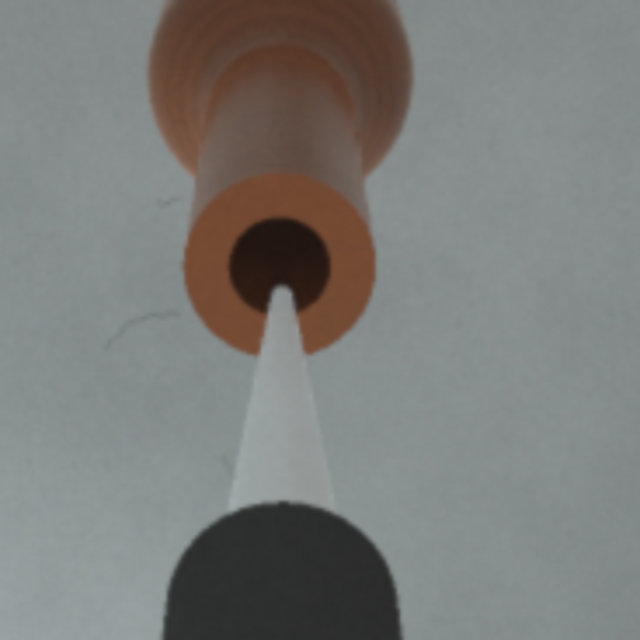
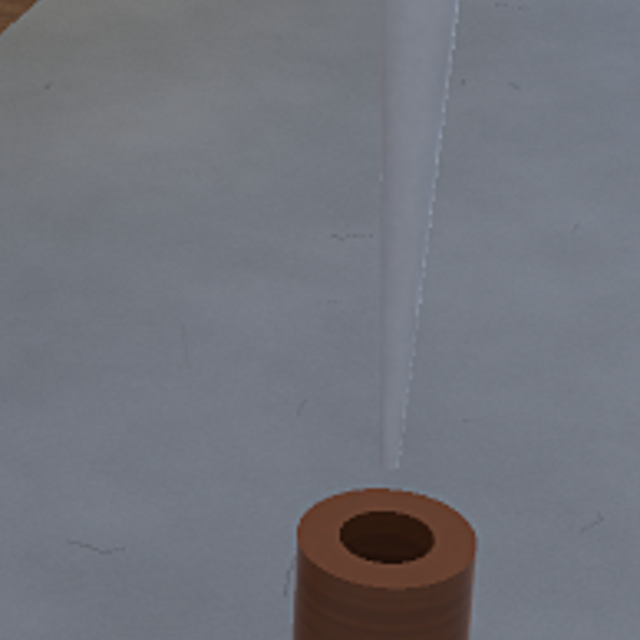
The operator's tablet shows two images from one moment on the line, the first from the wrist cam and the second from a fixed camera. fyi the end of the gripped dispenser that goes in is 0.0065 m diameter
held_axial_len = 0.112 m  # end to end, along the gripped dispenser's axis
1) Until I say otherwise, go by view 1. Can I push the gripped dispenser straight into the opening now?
Yes. It's lined up and straight, so push it straight in.
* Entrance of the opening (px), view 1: (279, 266)
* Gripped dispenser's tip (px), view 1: (282, 295)
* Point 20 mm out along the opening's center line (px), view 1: (279, 359)
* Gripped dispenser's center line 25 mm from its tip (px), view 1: (282, 427)
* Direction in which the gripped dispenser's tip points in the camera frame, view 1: [0.00, -0.18, 0.98]
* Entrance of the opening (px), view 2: (386, 537)
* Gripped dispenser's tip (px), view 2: (389, 464)
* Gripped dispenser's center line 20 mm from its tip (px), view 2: (405, 223)
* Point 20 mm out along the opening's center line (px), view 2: (401, 301)
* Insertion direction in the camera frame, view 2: [0.00, 0.90, 0.43]
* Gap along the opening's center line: 6.2 mm
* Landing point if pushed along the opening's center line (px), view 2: (385, 535)
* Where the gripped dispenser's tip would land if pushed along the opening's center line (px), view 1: (282, 269)
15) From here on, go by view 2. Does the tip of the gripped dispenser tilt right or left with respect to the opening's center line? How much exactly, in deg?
0°
